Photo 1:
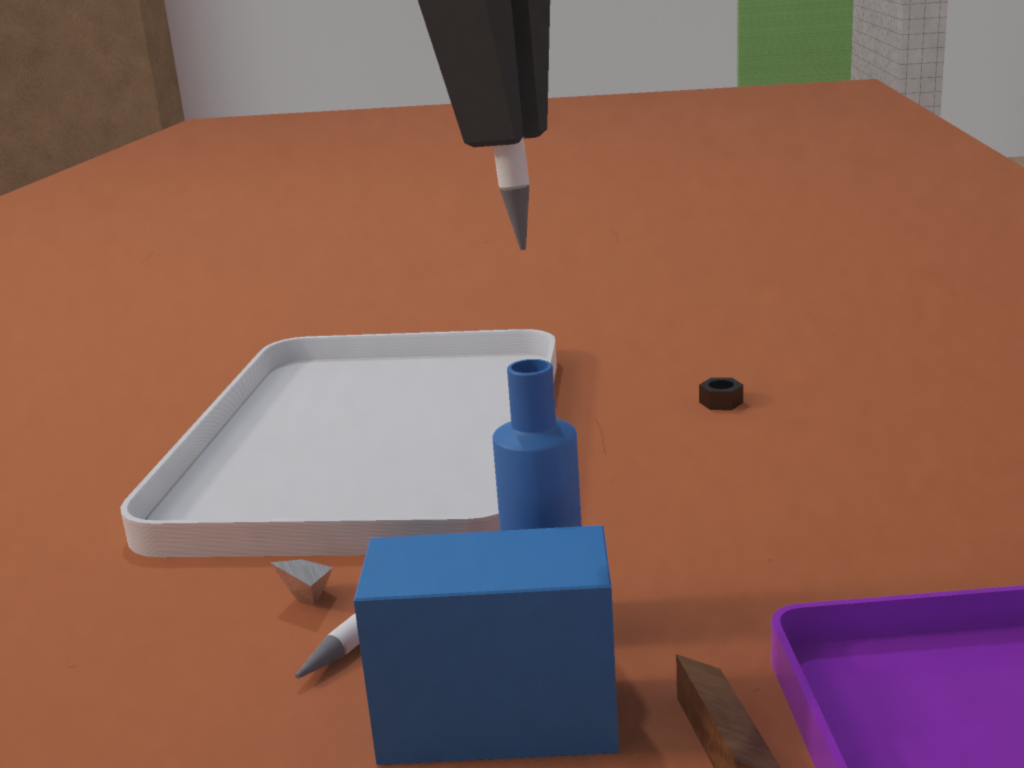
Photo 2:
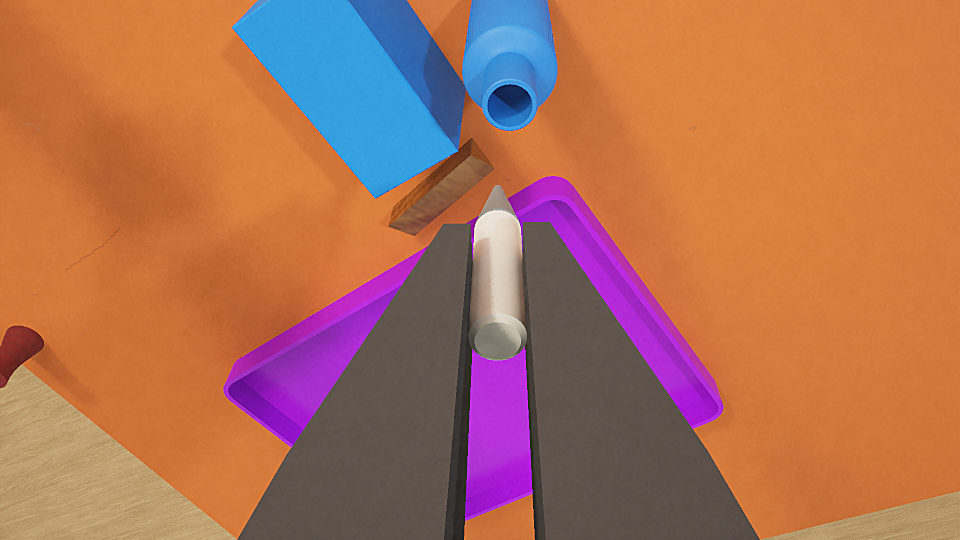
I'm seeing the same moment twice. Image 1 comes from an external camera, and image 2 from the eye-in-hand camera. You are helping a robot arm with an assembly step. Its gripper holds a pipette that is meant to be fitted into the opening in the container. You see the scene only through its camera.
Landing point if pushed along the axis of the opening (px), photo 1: (531, 370)

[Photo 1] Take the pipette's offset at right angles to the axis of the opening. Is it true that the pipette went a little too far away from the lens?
No

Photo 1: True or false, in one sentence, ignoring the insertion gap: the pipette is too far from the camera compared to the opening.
False, it is not too far from the camera.

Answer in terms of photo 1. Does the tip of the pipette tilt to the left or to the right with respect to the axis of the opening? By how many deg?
4 deg right
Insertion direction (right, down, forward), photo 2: [0.03, -0.60, 0.80]

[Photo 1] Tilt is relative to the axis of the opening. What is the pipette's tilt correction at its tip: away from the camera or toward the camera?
The tip needs 3° away from the camera.

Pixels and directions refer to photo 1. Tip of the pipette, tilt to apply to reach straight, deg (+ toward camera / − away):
-3°
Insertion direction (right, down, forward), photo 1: [0.07, 0.93, 0.36]
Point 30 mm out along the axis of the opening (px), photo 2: (510, 159)
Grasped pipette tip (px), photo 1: (523, 249)

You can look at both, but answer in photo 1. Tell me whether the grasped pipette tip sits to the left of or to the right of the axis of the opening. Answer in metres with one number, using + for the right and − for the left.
0.0005
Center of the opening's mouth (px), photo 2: (509, 105)
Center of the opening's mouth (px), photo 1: (529, 366)
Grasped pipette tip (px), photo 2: (497, 188)
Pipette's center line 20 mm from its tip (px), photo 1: (514, 184)
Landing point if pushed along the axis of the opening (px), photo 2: (499, 114)
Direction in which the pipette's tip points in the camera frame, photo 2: [0.02, -0.52, 0.85]
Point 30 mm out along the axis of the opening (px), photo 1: (523, 276)
